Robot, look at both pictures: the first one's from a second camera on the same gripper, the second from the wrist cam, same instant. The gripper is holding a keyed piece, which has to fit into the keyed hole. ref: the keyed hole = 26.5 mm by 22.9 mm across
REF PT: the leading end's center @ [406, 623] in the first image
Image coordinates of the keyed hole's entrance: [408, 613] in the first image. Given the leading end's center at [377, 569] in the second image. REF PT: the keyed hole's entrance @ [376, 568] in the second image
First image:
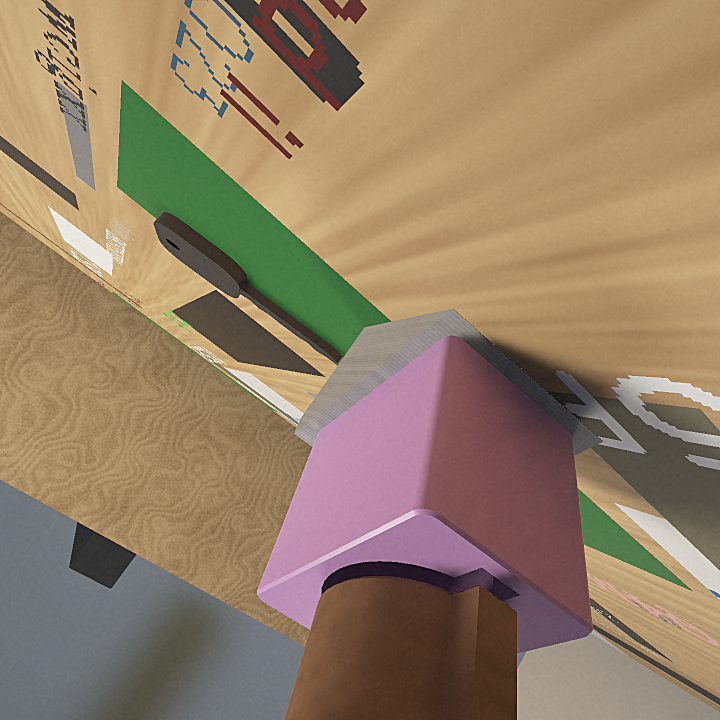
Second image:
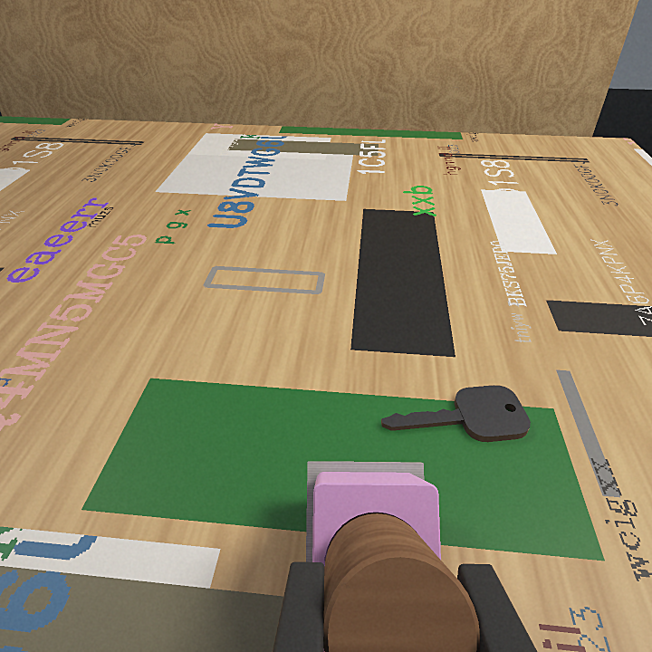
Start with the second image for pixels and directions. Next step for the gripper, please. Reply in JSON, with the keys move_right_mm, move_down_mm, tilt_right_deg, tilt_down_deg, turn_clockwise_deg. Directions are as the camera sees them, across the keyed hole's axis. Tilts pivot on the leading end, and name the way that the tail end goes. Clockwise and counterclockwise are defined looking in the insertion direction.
{"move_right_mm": 0.0, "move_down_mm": 0.2, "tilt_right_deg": 0, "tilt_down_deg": 0, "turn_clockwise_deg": 0}
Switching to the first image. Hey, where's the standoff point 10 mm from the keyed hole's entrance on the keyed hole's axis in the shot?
[395, 700]
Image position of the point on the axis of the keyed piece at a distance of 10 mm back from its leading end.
[392, 712]
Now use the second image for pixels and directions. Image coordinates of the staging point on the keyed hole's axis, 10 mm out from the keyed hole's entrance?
[382, 582]
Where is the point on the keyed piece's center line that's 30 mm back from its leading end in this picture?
[397, 623]
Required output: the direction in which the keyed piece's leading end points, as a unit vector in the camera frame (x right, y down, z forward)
[0.00, 0.21, 0.98]
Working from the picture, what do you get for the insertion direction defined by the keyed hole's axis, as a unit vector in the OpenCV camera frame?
[0.00, 0.21, 0.98]
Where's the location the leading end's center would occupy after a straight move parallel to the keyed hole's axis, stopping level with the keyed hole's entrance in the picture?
[377, 567]
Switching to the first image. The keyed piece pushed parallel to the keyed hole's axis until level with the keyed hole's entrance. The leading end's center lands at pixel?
[407, 613]
